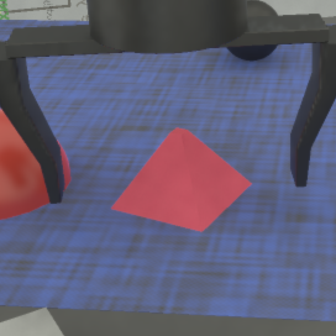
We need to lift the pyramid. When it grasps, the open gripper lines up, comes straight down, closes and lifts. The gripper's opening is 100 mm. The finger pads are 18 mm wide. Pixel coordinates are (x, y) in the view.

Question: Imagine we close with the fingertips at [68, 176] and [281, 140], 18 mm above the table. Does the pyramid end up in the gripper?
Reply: No
